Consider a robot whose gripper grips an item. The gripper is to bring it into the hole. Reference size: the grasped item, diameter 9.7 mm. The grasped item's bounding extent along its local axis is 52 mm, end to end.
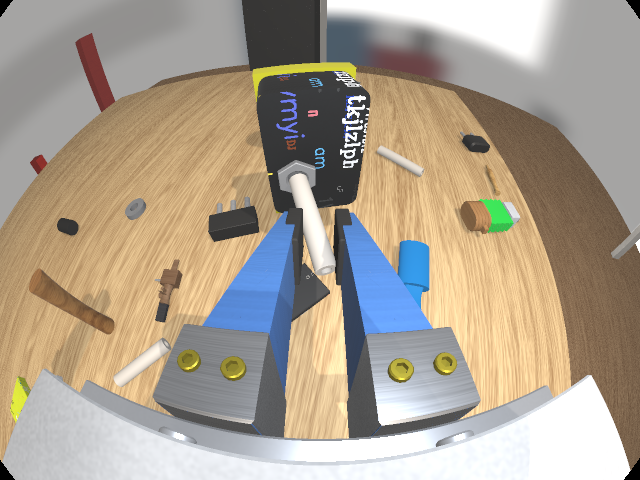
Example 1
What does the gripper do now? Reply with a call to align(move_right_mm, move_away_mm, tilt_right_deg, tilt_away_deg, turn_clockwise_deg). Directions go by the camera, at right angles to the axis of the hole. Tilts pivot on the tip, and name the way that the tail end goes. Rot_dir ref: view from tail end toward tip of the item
align(-0.3, 1.6, -5, -5, 0)

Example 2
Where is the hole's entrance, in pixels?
(297, 180)

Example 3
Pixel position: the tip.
(298, 180)

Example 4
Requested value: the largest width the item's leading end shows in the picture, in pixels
19 px

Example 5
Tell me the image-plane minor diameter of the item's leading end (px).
13 px

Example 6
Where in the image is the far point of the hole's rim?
(298, 186)

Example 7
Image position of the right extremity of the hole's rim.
(306, 178)

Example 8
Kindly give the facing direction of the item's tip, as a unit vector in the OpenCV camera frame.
[-0.27, -0.83, 0.49]

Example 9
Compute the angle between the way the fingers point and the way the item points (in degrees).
32°

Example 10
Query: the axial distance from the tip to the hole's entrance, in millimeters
2.4 mm

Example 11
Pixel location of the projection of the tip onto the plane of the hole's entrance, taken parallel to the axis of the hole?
(297, 177)

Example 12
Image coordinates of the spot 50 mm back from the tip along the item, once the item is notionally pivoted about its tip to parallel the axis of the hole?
(314, 263)
